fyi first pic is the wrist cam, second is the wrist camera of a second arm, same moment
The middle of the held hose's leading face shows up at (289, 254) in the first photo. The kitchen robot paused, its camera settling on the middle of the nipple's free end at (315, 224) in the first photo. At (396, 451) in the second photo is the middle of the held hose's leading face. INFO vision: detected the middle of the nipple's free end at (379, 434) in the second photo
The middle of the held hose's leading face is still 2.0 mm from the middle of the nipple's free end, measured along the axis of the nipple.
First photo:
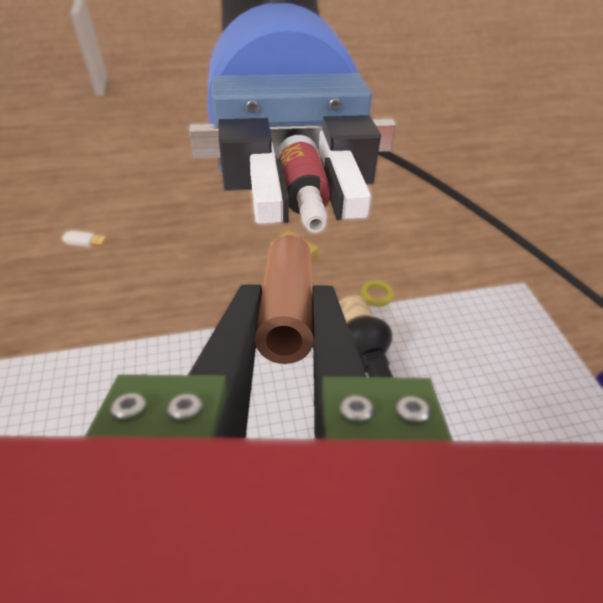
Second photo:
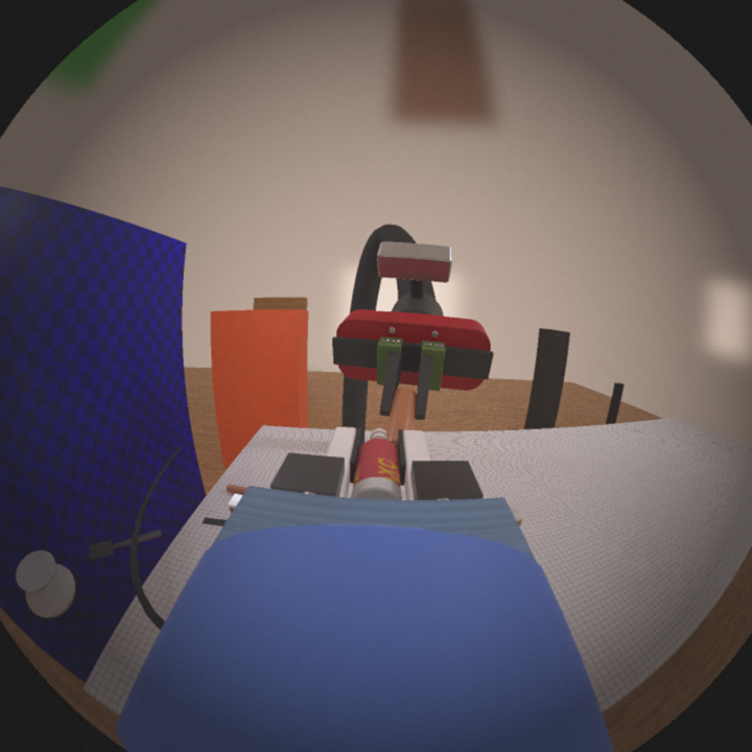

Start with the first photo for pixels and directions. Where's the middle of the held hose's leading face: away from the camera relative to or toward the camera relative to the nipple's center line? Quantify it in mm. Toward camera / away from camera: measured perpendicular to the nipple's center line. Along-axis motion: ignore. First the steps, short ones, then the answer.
The first photo: leading end at (289, 254), nipple at (315, 224)
The second photo: leading end at (396, 451), nipple at (379, 434)
Let g be the gap along the axis, d the offset away from the first photo's camera, and s the offset to the right in the first photo
s ≈ -10.7 mm
In the first photo it looks 7.3 mm out along the axis: 0.58 g + 0.81 d + 0.05 s = 7.3
In the second photo it looks -8.0 mm out along the axis: 0.48 g - 0.86 d + 0.17 s = -8.0
Solving: g = 2.0 mm, d = 8.3 mm
=> Away, 8.3 mm
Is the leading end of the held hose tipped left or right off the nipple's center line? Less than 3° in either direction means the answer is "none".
Right
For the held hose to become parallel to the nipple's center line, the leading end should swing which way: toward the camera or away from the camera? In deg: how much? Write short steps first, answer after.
Leading end at (289, 254)
50 mm back along its center line: (284, 339)
If it were straight, that would be at (310, 371)
The difference has a component of 30.9 px toward the camera
At about 2.51 px/mm, that's 30.9 / 2.51 = 12.3 mm
Its tail end leans asin(12.3 / 50) = 14° that way, so its leading end points away from the camera
=> Toward, 14°
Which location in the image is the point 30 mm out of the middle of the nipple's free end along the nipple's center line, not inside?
(331, 284)
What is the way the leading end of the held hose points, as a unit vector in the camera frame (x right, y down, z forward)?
[0.01, -0.51, 0.86]
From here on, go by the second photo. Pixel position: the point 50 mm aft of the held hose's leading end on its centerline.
(405, 396)
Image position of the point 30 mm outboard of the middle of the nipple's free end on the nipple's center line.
(380, 409)
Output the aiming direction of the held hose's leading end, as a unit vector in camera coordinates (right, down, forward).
[-0.16, 0.49, -0.85]
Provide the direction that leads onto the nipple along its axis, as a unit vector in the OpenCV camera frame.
[-0.02, 0.30, -0.95]
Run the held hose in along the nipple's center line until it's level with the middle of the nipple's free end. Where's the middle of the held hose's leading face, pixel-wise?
(396, 453)
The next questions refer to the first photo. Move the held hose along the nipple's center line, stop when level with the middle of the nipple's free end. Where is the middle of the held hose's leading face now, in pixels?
(289, 250)
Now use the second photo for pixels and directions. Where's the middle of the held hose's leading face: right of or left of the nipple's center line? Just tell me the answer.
Right
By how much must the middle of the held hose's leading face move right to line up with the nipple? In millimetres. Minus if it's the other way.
-8.1
